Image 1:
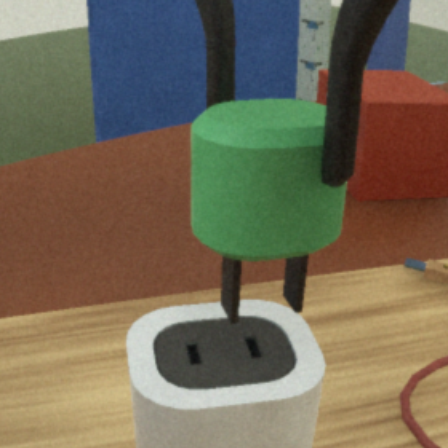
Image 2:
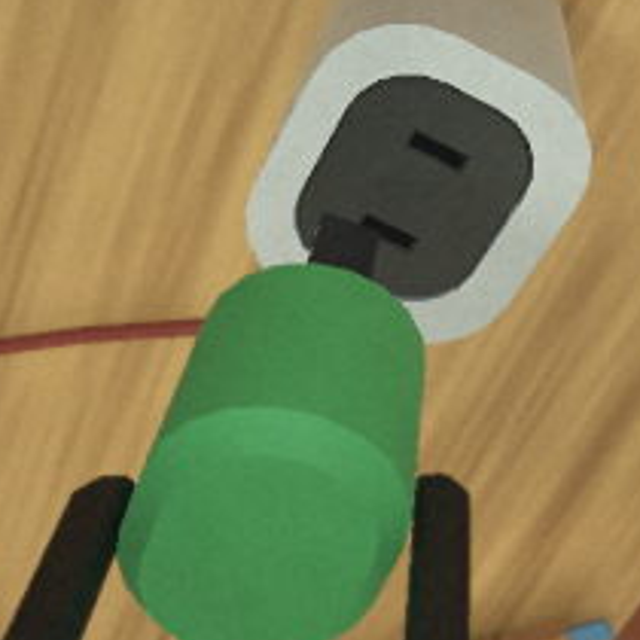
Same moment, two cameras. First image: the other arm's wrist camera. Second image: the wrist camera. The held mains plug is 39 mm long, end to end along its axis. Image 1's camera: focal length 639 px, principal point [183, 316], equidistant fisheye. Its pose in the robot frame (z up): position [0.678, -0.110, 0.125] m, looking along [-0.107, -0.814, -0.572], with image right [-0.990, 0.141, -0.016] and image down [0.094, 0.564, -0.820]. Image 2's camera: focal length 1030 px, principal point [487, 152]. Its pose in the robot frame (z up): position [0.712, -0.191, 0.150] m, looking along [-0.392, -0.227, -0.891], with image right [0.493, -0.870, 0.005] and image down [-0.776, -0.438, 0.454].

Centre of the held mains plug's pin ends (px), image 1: [261, 310]
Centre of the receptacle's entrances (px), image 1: [224, 349]
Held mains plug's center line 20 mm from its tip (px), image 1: [267, 215]
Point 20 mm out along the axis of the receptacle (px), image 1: [226, 267]
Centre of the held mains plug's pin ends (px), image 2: [329, 272]
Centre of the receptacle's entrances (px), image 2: [412, 194]
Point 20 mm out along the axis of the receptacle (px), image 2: [400, 291]
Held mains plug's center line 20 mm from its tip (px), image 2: [298, 396]
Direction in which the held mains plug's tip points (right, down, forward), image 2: [0.00, -0.46, 0.89]
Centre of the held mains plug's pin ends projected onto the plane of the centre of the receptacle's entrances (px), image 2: [344, 209]
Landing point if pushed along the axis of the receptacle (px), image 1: [257, 365]
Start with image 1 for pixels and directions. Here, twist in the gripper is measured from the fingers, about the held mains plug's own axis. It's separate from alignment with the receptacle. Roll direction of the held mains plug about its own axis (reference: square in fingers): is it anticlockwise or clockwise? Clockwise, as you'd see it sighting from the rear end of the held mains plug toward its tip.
Clockwise
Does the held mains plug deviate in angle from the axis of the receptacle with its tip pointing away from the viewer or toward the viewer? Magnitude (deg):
0 degrees
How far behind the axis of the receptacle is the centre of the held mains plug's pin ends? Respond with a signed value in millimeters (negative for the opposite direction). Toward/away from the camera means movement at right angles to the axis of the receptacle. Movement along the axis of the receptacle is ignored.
-4.5
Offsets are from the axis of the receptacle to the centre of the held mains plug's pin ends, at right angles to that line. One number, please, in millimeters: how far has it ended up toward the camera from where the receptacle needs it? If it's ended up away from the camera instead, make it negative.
+4.5 mm
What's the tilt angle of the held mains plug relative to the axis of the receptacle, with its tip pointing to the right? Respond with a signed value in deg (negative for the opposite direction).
0
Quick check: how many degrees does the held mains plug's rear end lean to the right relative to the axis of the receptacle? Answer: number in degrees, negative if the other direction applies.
0
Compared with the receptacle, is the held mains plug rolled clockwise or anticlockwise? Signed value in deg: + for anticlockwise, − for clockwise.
+6
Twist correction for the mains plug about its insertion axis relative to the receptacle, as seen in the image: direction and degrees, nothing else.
clockwise 6°
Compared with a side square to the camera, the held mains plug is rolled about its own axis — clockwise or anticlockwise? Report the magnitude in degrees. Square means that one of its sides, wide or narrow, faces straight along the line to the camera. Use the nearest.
23 degrees anticlockwise
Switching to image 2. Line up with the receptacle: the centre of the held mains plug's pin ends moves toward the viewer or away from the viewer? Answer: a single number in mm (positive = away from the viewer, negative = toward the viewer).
-3.6
